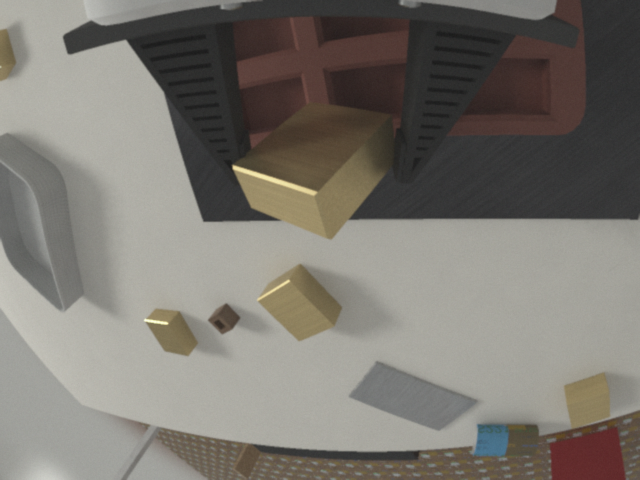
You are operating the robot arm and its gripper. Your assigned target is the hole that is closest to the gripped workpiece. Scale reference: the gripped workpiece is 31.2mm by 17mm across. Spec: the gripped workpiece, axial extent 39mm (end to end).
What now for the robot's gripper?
Tilt the gripped workpiece's tail end 19° to the right and 20° toward the top of the picture, pivoting on its leading end. Roll it 7° anticlockwise, as seen from its tail end. Shift the gripped workpiece 5.0 mm to the right and 9.7 mm toward the top of the picture. Then push it straight in.
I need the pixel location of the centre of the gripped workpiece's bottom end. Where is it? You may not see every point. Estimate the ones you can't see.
(353, 128)
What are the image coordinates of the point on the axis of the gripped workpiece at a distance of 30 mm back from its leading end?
(297, 182)
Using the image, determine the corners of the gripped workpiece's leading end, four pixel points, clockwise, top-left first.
(313, 103), (390, 115), (395, 156), (322, 139)
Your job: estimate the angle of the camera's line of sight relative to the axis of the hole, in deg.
12°
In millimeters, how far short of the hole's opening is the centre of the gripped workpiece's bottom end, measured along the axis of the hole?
Hard to tell from nearly end-on: roughly 16 to 30 mm. A look from the side would settle it.
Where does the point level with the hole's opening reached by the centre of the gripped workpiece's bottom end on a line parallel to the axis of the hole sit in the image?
(364, 117)
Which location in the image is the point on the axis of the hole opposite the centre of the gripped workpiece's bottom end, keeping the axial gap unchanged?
(369, 101)
